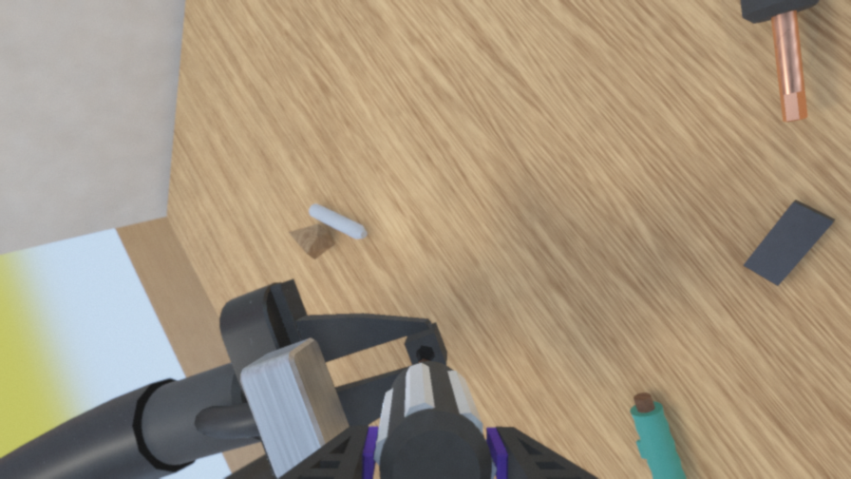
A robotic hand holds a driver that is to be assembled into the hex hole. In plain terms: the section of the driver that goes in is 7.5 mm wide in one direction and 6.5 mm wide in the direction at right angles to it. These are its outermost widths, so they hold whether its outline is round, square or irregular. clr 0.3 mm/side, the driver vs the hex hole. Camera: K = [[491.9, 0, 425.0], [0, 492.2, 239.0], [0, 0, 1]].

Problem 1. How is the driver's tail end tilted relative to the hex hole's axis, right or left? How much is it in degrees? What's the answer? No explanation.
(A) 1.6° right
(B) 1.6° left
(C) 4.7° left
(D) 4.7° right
D
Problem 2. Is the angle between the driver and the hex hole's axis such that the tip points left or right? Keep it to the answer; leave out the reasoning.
Left
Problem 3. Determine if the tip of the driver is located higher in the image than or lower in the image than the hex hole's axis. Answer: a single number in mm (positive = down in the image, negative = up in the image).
+2.0
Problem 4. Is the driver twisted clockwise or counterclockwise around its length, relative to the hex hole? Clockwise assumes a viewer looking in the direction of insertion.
Clockwise
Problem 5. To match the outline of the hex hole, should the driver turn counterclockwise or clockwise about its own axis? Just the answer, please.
Counterclockwise
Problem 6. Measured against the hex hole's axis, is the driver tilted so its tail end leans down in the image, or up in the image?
Up
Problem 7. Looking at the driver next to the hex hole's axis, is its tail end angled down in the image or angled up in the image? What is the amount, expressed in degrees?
Up, 1.7°
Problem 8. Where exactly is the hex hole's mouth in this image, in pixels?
[425, 354]
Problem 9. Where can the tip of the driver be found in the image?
[424, 367]
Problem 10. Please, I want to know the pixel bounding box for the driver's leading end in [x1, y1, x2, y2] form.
[417, 360, 432, 375]
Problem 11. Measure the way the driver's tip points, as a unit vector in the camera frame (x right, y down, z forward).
[-0.03, 0.01, 1.00]
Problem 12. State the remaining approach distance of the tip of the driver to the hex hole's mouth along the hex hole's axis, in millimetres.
Can't tell exactly from nearly end-on: roughly 0 to 17 mm. A side view would settle it.
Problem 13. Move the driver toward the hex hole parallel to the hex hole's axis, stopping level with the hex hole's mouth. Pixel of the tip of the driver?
[426, 359]
